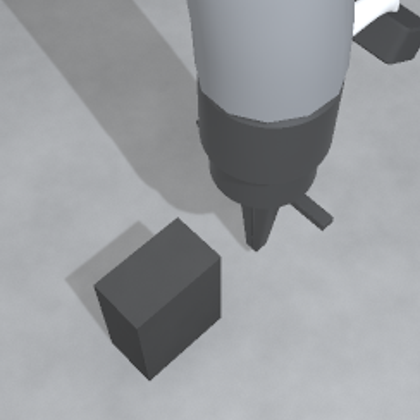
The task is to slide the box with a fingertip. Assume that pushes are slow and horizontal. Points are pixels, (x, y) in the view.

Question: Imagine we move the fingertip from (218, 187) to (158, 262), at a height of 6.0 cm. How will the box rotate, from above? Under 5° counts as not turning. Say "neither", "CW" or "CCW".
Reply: CCW
